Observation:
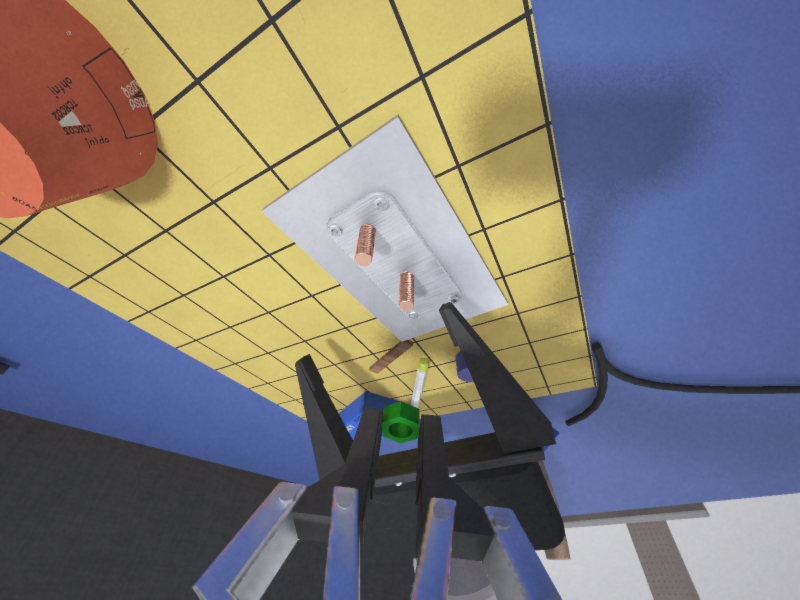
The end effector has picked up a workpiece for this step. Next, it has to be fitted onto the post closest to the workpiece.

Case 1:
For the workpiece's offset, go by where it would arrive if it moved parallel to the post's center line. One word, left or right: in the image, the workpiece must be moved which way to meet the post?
right
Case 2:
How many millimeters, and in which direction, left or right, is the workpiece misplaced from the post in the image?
1.0 mm, left
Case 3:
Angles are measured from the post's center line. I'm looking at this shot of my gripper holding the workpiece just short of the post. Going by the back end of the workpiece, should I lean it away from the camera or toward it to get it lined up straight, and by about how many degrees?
Away from the camera, 16°
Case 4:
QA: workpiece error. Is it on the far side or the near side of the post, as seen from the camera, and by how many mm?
Near side, 8.5 mm
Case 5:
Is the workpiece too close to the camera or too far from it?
Too close
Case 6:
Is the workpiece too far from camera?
No
